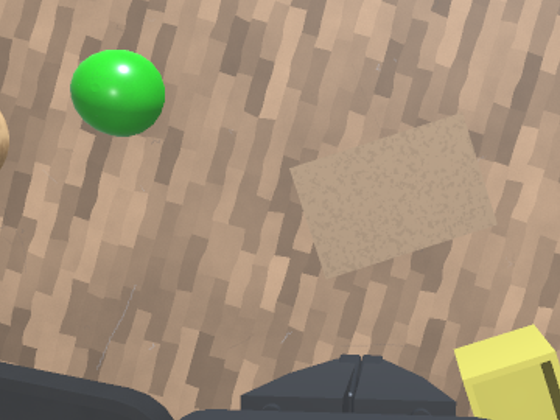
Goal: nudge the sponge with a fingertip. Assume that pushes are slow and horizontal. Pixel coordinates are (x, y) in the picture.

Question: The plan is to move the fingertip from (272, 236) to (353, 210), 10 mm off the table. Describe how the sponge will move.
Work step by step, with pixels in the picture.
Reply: In the picture, it goes mostly right.
The center of mass is at (393, 194).
The push's line passes through the center of mass.
Pushing right, through the center of mass, slides it with almost no turn.
Answer: It slides along with almost no turn.
